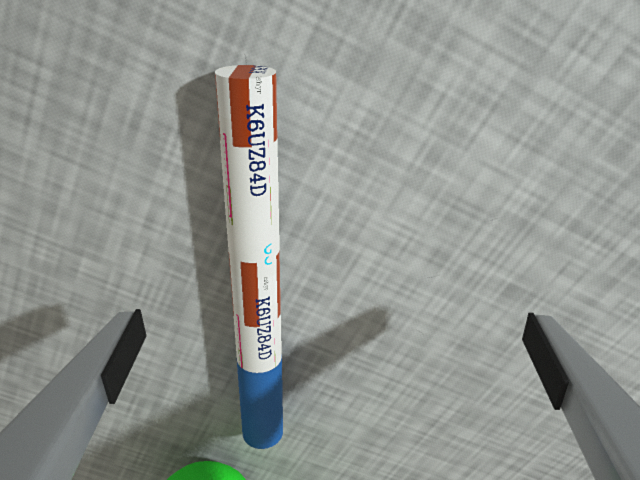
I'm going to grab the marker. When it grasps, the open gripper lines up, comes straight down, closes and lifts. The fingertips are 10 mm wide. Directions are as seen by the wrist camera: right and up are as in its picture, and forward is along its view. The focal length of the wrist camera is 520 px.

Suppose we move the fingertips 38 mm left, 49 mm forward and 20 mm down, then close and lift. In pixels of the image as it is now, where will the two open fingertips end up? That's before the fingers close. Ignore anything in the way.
(87, 354) and (370, 357)

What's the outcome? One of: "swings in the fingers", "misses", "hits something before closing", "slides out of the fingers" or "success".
success
